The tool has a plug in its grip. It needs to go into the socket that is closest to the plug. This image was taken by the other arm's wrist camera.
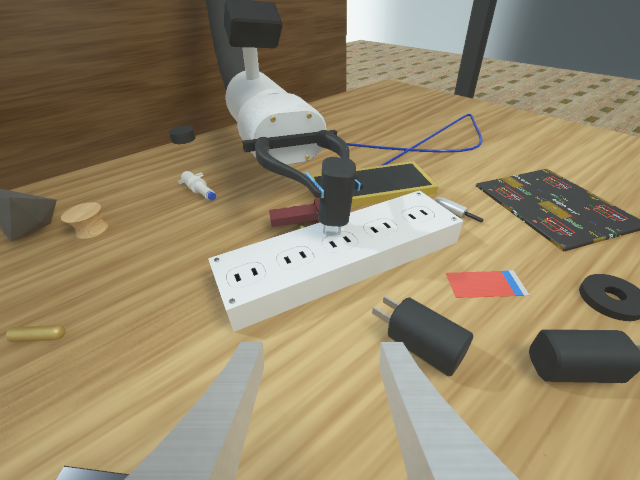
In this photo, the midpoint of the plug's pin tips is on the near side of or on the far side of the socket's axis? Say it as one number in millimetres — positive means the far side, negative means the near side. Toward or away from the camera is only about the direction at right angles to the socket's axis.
12
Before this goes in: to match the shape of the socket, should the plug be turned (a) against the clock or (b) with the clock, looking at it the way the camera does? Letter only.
a
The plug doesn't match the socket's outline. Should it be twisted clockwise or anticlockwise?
anticlockwise
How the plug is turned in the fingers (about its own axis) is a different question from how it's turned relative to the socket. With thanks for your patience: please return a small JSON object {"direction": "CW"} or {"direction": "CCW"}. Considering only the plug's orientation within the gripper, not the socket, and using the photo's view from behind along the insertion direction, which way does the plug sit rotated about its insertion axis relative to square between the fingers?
{"direction": "CW"}
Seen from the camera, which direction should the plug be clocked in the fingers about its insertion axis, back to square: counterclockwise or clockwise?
counterclockwise
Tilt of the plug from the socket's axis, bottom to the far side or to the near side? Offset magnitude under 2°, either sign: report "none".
none
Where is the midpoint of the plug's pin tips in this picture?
(331, 232)
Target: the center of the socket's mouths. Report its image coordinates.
(339, 241)
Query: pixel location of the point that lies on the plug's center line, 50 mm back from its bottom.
(337, 178)
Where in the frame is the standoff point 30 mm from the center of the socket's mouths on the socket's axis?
(339, 210)
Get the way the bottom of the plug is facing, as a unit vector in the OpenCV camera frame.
[-0.07, 0.75, 0.66]
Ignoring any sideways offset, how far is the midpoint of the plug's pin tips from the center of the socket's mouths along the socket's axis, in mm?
1 mm
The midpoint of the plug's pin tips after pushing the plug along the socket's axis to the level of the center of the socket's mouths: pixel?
(331, 232)
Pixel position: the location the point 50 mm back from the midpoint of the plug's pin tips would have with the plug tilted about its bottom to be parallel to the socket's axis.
(330, 177)
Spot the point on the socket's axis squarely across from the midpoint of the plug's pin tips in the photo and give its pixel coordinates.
(339, 240)
